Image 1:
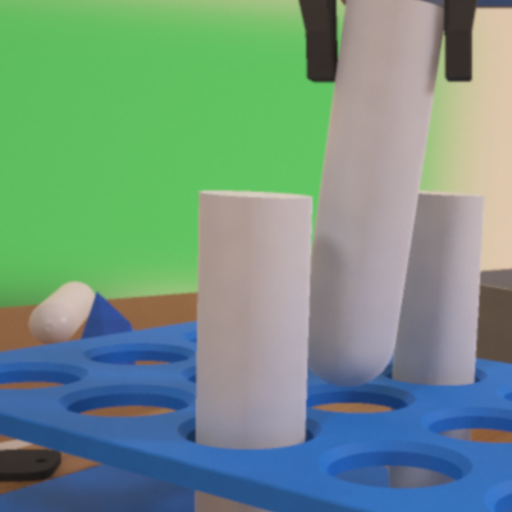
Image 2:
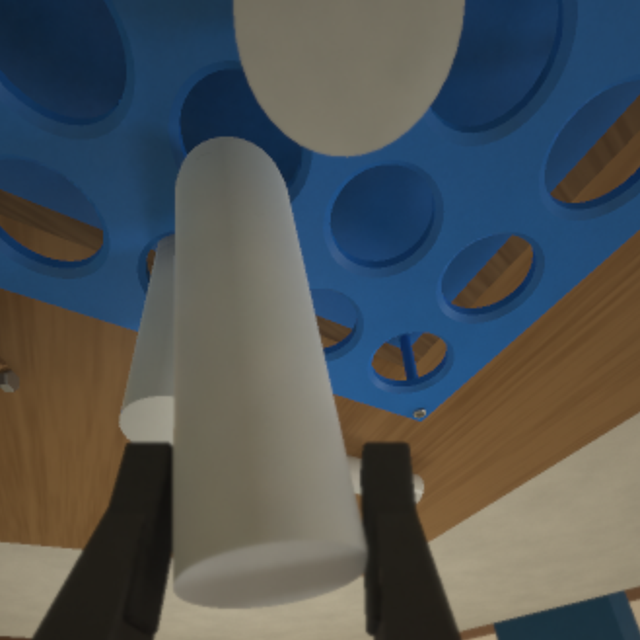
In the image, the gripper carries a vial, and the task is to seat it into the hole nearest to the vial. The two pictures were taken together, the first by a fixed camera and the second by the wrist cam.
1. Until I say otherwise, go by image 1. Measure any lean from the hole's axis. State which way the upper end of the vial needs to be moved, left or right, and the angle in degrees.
Left, 6 degrees
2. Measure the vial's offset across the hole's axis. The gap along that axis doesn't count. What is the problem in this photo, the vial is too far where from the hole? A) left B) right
A
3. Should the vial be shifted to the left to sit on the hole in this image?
No
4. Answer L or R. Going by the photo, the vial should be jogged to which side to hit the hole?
R
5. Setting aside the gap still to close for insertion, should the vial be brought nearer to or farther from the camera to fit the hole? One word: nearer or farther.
farther
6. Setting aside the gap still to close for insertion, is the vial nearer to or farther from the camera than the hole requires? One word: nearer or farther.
nearer
